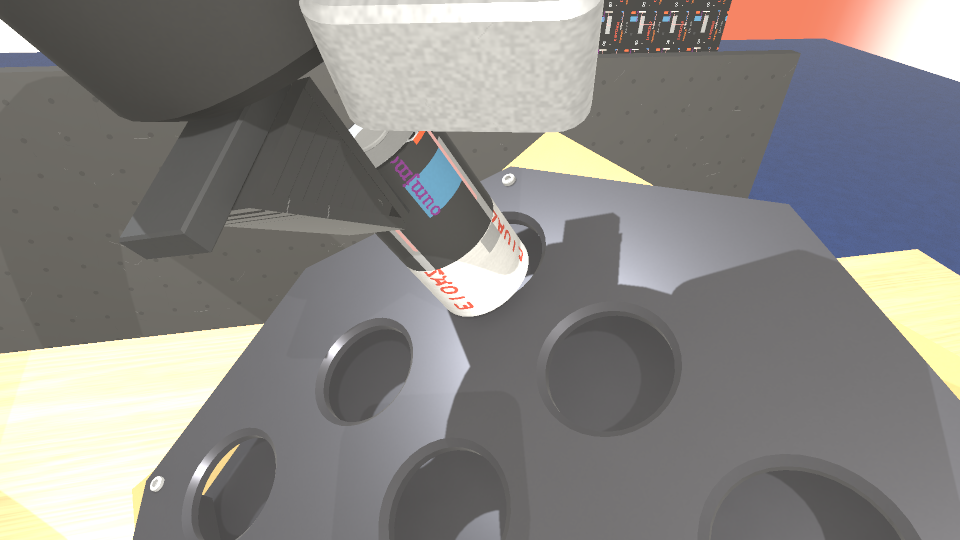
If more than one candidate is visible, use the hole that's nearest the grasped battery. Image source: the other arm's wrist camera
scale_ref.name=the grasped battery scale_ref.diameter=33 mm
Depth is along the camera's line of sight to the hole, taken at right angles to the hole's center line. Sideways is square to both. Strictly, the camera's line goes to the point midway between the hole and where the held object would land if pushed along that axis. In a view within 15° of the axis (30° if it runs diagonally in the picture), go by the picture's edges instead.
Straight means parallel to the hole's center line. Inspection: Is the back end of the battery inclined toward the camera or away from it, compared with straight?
The back end is inclined 5° away from the camera.
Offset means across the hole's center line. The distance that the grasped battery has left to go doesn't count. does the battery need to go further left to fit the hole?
no
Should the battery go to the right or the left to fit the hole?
It should go to the right.
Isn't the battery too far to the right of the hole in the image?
No
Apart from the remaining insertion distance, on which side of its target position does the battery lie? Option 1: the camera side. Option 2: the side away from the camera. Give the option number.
1
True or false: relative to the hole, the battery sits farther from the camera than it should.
False
